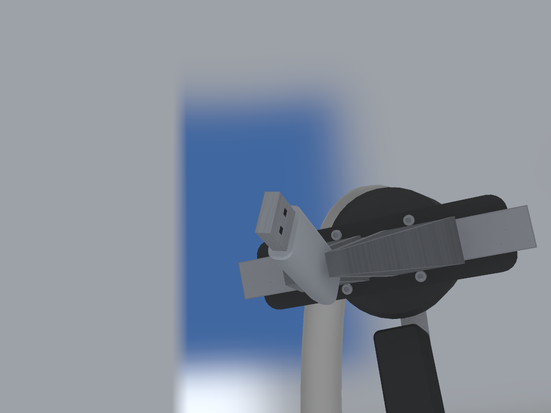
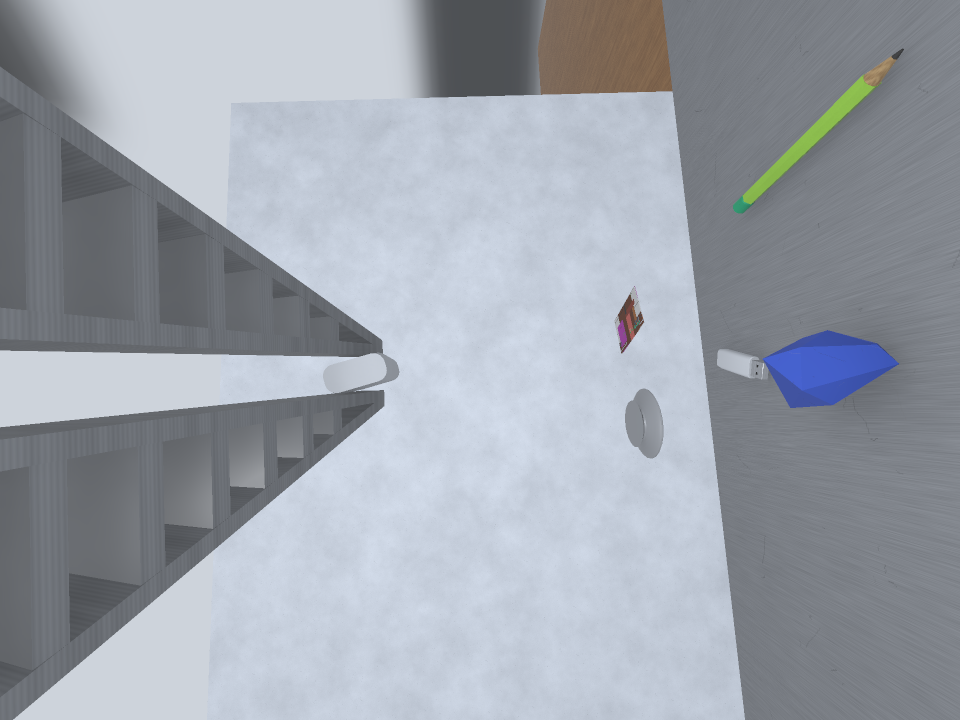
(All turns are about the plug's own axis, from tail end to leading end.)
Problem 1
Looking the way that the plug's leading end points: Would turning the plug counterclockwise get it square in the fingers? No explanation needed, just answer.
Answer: No
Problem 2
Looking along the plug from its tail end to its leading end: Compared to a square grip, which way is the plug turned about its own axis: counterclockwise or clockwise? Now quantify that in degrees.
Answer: Counterclockwise, 14°
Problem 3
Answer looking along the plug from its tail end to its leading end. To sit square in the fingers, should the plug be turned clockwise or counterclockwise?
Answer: Clockwise
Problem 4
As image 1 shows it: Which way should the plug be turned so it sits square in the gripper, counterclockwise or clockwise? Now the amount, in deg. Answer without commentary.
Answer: Counterclockwise, 14°
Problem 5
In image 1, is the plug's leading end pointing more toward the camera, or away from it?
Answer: Toward
